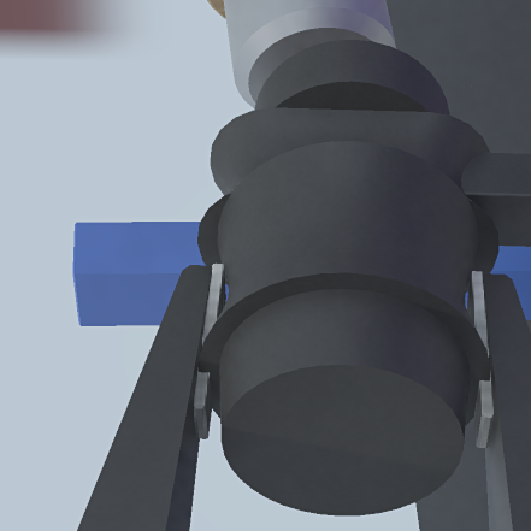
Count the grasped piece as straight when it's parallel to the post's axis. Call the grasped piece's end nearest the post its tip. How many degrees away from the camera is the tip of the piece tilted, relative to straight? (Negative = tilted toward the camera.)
16°
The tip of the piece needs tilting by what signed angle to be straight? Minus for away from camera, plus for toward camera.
+16°
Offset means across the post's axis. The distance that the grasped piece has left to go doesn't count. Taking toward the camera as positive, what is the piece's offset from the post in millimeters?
-1.7 mm
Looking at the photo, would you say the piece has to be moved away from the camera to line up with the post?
No
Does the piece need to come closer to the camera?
Yes.
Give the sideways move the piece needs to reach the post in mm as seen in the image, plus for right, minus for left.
-3.8 mm
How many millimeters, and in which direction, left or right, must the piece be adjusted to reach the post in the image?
3.8 mm, left
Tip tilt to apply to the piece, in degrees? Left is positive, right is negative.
+8°
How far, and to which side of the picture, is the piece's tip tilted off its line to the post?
8° to the right
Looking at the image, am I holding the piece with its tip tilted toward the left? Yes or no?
No
